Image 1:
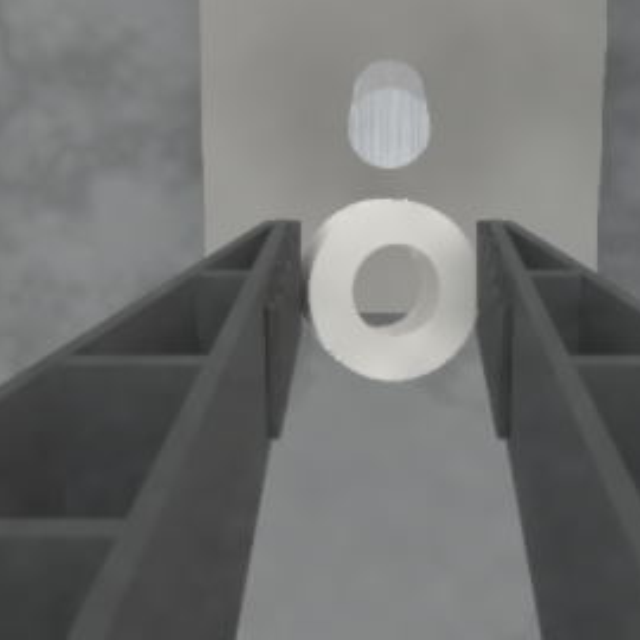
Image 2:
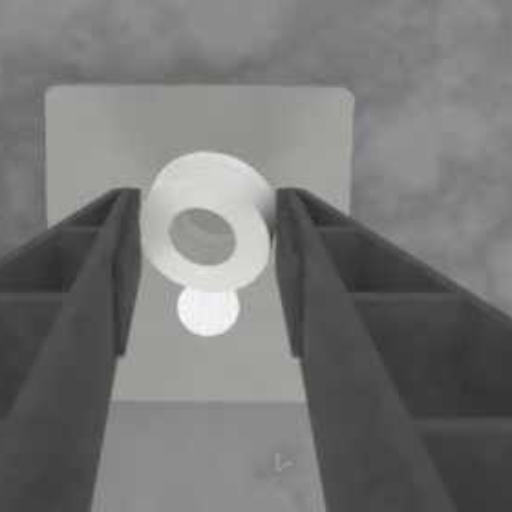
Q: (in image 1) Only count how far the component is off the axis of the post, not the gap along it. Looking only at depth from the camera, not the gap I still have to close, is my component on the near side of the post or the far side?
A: It's on the far side.

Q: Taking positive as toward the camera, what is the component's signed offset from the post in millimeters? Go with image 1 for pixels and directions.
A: -21.7 mm

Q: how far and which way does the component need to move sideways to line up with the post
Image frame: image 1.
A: 0.9 mm right

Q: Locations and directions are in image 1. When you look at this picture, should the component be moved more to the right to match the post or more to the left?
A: right

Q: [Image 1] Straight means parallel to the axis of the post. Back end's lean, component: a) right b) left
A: a

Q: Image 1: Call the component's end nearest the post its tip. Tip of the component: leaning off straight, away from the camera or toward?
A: Away
